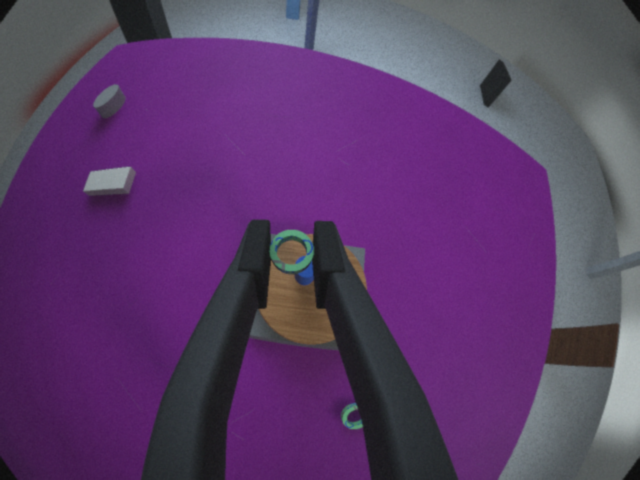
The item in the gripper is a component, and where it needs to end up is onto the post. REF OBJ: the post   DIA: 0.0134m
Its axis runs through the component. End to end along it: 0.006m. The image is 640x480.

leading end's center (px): (291, 254)
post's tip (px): (306, 266)
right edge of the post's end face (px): (317, 267)
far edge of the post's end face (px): (307, 255)
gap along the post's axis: 20 mm
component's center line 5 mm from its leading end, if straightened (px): (291, 250)
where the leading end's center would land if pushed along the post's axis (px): (291, 264)
